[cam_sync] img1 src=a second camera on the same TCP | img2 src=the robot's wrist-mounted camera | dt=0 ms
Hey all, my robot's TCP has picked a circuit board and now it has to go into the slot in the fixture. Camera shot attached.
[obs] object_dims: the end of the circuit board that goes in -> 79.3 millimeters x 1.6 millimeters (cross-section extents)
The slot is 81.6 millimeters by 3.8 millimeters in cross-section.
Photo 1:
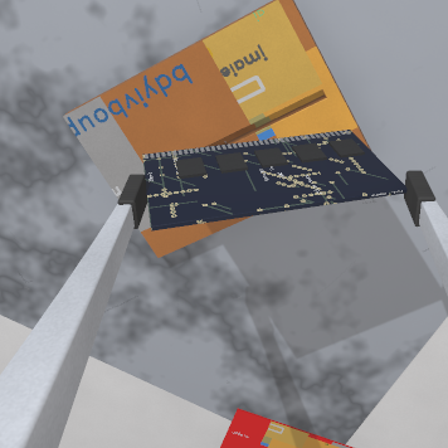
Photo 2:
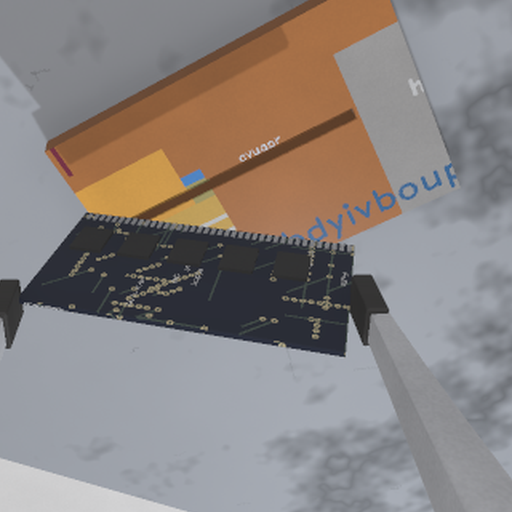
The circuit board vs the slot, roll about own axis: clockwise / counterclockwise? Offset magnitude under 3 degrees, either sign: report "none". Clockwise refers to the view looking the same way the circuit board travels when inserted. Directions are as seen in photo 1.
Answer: Clockwise
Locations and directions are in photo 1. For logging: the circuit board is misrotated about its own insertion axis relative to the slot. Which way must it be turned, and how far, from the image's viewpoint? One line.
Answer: counterclockwise 27 degrees
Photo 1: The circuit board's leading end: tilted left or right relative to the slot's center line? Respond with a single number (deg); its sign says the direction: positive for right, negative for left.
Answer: -19
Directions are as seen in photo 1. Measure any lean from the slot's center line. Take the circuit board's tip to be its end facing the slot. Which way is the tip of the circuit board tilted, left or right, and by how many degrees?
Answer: Left, 19 degrees
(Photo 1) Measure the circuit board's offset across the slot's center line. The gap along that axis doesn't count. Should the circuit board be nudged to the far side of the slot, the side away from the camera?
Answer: Yes
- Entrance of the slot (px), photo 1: [236, 137]
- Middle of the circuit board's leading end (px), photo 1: [250, 143]
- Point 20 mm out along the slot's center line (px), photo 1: [230, 156]
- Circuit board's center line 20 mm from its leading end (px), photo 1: [263, 167]
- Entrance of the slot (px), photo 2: [232, 173]
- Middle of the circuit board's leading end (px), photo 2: [213, 230]
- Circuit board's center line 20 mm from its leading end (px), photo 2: [197, 266]
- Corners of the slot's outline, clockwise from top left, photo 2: [117, 224], [352, 108], [356, 118], [123, 232]
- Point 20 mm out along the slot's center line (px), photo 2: [241, 206]
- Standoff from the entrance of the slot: 22.2 mm
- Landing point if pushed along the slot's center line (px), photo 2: [206, 191]
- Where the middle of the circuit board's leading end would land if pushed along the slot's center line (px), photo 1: [255, 123]
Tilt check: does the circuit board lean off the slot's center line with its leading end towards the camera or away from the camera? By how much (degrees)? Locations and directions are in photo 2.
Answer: 8 degrees away
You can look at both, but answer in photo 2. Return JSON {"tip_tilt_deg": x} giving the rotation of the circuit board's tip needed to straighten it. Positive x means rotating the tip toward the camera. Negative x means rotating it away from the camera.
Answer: {"tip_tilt_deg": 8}
